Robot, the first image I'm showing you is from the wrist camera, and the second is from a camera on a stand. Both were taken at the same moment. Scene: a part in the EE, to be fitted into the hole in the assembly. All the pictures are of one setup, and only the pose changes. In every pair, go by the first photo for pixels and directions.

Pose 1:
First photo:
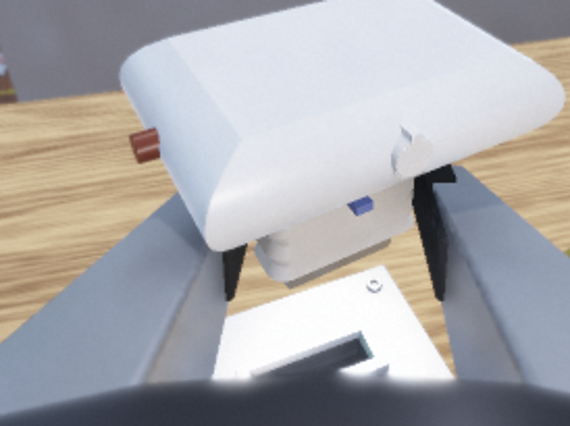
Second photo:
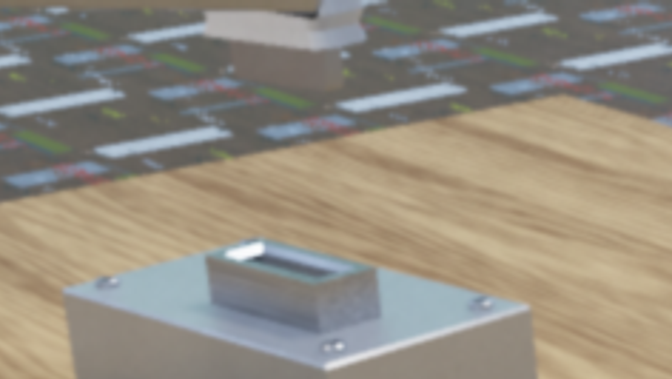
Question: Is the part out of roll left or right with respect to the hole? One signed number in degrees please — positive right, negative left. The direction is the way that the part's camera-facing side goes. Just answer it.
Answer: 6

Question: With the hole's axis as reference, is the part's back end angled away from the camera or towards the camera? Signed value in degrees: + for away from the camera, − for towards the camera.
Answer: 1

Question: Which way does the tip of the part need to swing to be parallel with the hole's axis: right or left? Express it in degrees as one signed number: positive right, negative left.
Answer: 0
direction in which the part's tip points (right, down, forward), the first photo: [0.00, 0.82, 0.57]

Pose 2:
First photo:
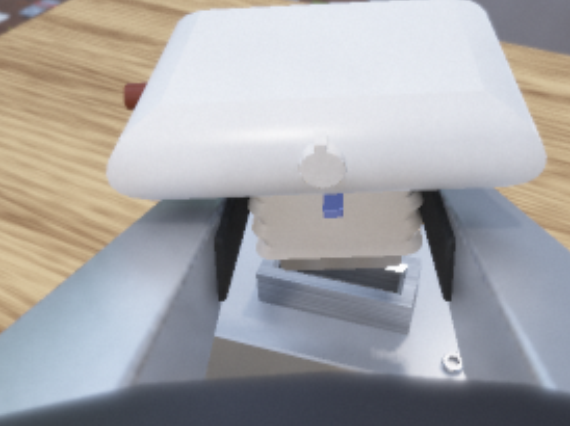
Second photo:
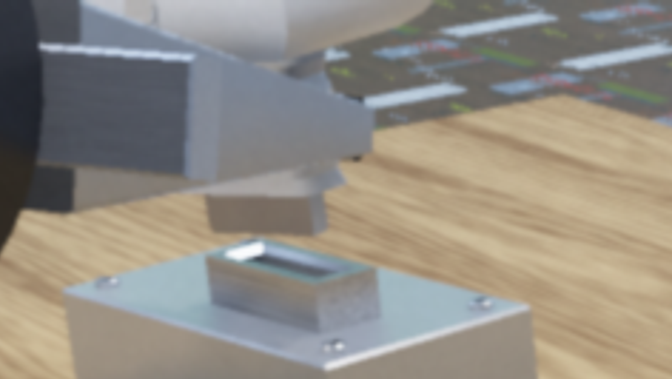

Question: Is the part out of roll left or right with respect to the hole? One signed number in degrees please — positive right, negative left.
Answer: 15

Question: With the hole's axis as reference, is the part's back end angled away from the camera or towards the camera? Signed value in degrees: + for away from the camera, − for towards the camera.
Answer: 0

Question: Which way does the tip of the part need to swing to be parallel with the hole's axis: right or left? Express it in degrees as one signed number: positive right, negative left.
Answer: -4
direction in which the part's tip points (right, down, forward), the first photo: [0.06, 0.83, 0.56]

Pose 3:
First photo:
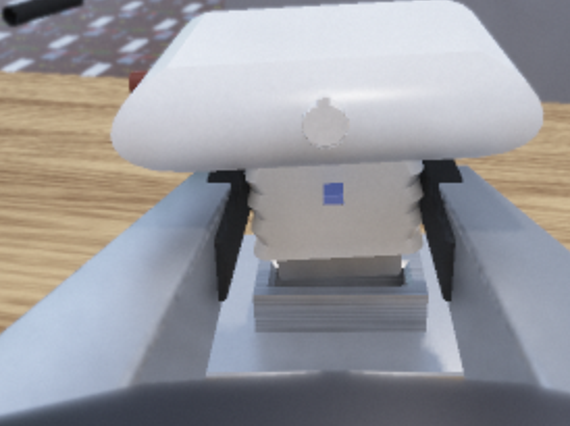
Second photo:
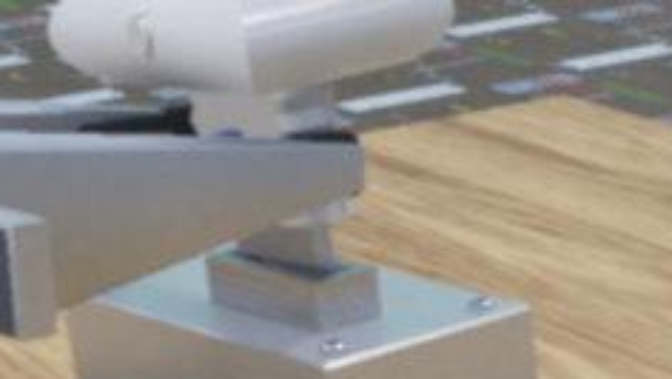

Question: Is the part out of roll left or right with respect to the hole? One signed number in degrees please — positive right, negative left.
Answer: 0

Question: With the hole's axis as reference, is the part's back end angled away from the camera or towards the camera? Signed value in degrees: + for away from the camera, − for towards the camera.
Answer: 0

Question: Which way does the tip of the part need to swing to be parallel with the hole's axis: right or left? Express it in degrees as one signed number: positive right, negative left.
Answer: -3
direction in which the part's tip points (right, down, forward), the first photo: [0.06, 0.91, 0.41]

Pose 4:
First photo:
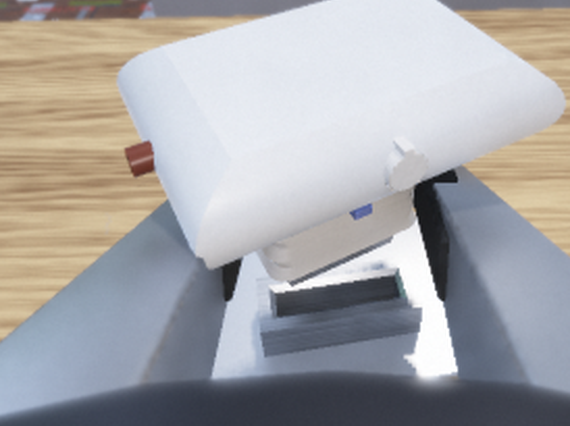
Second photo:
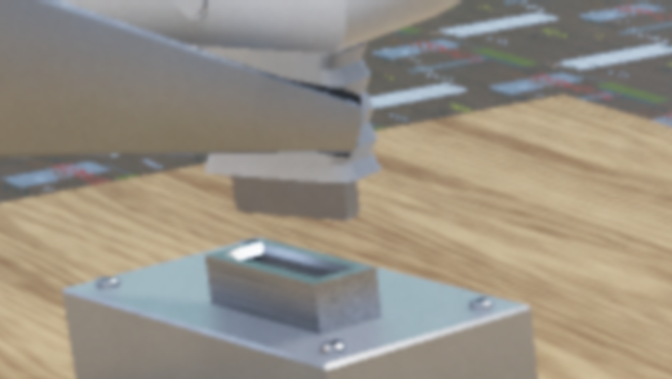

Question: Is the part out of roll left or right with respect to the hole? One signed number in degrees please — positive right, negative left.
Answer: 19

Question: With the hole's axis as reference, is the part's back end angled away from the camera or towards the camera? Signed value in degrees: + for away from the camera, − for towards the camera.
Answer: 0

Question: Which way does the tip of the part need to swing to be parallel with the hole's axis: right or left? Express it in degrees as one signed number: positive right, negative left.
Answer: 0
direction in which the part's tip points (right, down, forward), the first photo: [0.03, 0.79, 0.62]

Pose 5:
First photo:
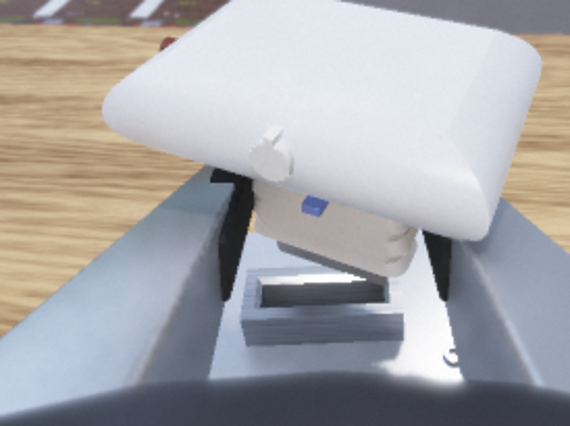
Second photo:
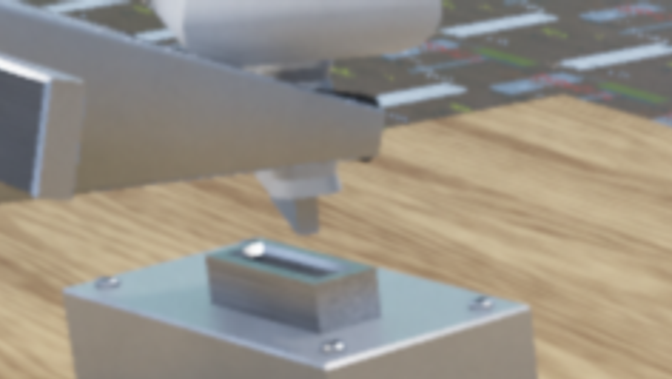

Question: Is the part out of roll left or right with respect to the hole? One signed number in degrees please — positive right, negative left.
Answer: -24

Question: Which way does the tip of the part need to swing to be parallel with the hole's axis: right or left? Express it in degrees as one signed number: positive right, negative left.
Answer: 4
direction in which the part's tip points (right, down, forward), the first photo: [0.00, 0.82, 0.57]
